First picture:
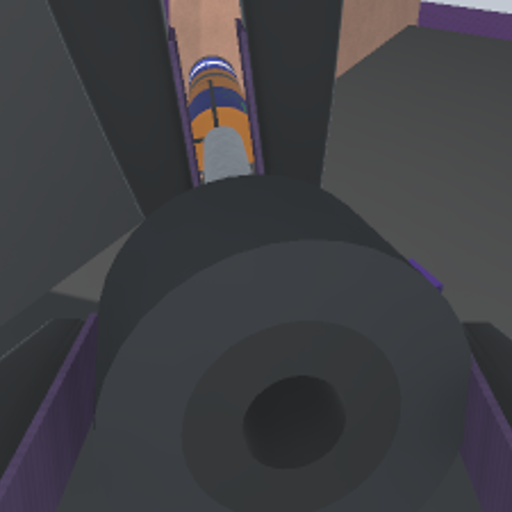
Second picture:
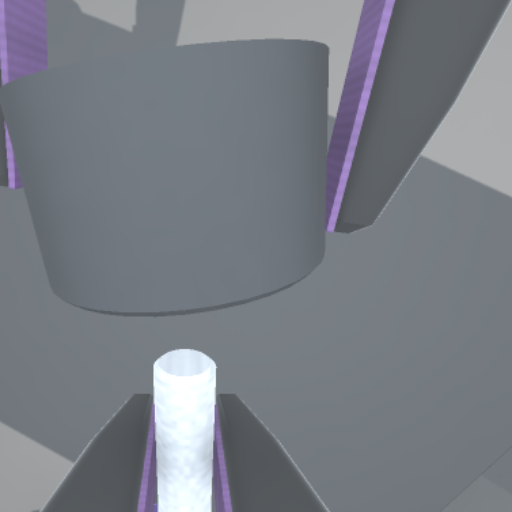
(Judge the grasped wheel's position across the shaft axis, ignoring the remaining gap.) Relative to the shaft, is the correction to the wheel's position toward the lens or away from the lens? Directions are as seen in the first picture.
Toward the lens
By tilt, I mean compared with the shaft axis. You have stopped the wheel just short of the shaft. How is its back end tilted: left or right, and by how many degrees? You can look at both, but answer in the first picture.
Right, 7°
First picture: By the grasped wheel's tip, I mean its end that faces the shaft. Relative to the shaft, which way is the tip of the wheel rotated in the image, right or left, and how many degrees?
Left, 7 degrees
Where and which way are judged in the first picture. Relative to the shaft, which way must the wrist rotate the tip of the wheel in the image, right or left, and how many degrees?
Right, 7 degrees
